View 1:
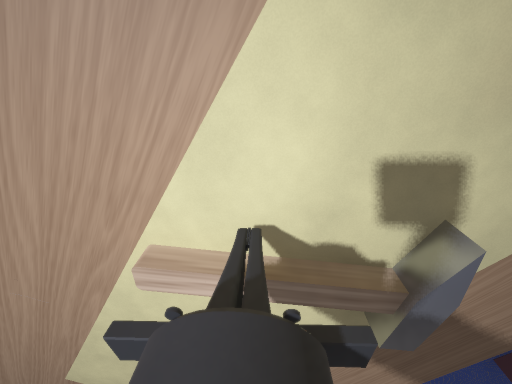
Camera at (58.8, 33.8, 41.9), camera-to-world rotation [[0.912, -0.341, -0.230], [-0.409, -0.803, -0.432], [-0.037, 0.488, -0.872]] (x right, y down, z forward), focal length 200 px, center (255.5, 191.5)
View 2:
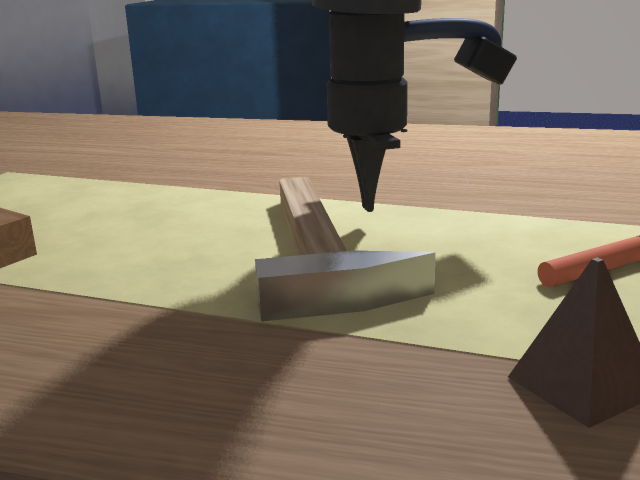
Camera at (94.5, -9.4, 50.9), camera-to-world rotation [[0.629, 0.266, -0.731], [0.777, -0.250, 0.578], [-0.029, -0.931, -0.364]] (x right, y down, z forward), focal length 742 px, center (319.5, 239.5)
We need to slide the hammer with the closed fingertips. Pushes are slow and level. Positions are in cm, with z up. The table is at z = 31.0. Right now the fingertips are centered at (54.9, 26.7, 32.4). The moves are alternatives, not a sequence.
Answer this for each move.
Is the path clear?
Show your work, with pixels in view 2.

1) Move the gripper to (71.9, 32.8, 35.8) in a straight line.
Path of the gripper's tip: (367, 209) to (623, 200)
Height above the table: 1.4 cm to 4.8 cm
Nothing is in the way.
Answer: Yes

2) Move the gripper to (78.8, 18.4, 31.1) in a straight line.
Path of the gripper's tip: (367, 209) to (582, 396)
Height above the table: 1.4 cm to 0.1 cm
After 19.9 cm, the body of the gripper hits the pyramid at (589, 266).
Answer: No

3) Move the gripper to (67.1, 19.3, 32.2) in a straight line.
Path of the gripper's tip: (367, 209) to (415, 289)
Height above the table: 1.4 cm to 1.2 cm
After 11.3 cm, a finger hits the hammer at (403, 252).
Answer: No
